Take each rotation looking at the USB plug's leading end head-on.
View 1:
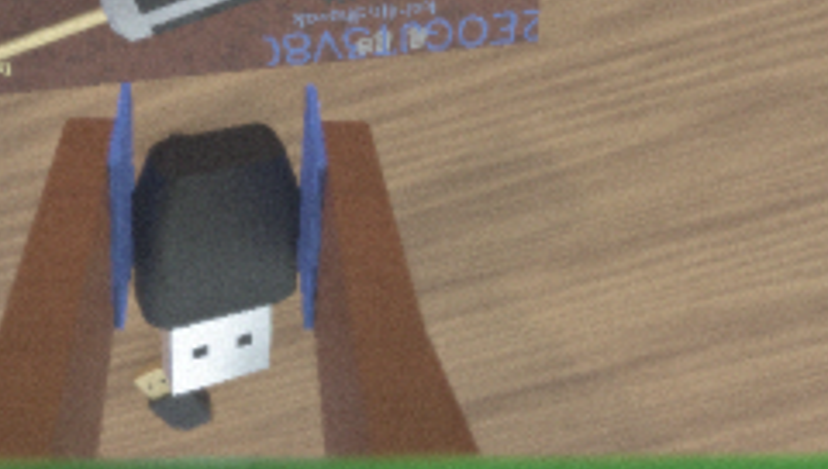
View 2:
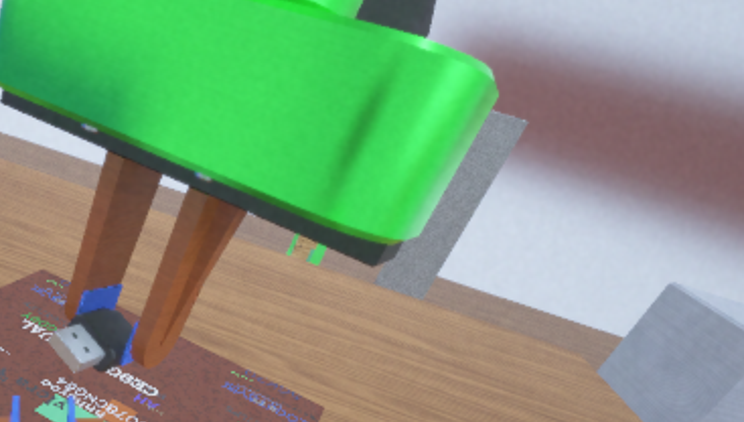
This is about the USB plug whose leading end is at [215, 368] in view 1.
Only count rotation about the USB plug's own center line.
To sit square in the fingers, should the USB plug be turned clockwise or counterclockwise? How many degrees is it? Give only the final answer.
19 deg counterclockwise
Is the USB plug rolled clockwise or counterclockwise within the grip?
clockwise
